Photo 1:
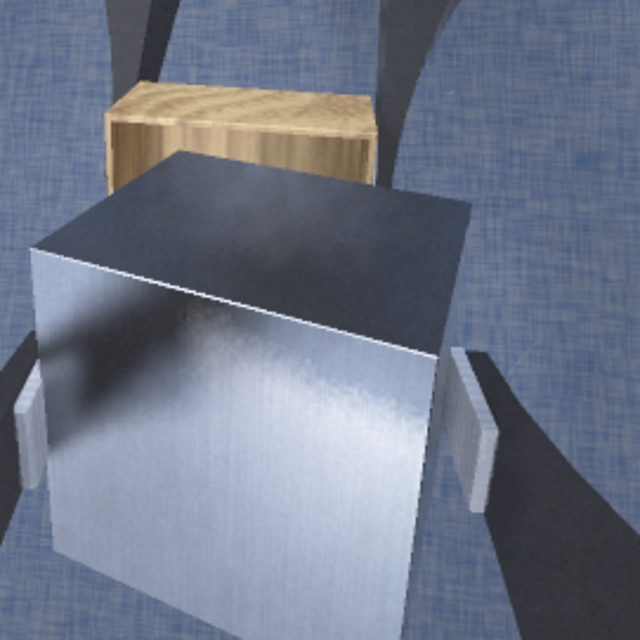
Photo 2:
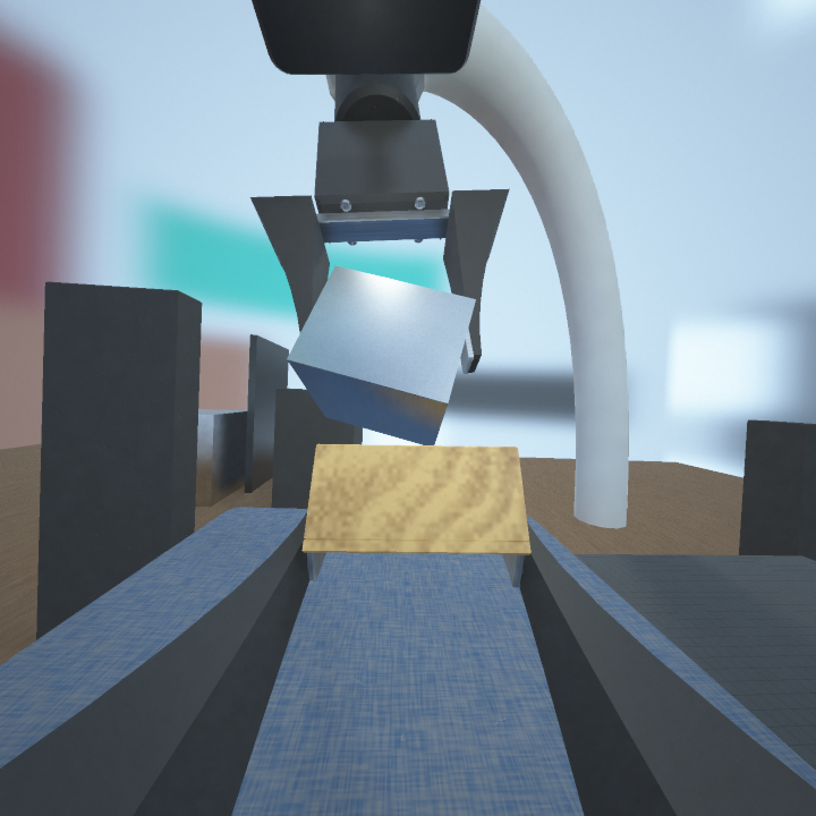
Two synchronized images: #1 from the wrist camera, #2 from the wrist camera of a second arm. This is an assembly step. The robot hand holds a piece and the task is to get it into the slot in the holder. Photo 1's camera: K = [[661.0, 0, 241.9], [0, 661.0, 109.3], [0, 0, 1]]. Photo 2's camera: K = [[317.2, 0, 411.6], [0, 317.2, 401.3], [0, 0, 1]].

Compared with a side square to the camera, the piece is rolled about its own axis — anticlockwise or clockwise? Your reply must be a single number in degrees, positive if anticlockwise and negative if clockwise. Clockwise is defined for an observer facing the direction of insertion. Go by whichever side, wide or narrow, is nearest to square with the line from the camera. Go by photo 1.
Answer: 23
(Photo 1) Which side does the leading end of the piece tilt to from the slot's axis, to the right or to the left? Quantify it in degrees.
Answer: 16 degrees right
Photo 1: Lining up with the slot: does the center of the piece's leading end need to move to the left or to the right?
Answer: left
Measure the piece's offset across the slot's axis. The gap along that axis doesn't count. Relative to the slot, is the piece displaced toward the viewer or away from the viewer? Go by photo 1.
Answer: Toward the viewer
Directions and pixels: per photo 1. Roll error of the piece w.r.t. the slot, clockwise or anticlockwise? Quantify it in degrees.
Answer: 0 degrees
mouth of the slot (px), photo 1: (233, 246)
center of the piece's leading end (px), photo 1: (305, 305)
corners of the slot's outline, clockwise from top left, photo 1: (110, 120), (369, 139), (348, 364), (117, 338)
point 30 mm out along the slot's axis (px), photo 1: (207, 338)
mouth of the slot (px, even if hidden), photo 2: (415, 465)
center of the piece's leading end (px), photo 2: (373, 412)
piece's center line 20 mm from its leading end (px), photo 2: (390, 365)
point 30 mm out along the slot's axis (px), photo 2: (415, 386)
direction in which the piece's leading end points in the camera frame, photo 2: [-0.28, 0.88, -0.38]
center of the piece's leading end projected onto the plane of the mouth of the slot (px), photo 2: (369, 464)
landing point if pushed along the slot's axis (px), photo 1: (309, 250)
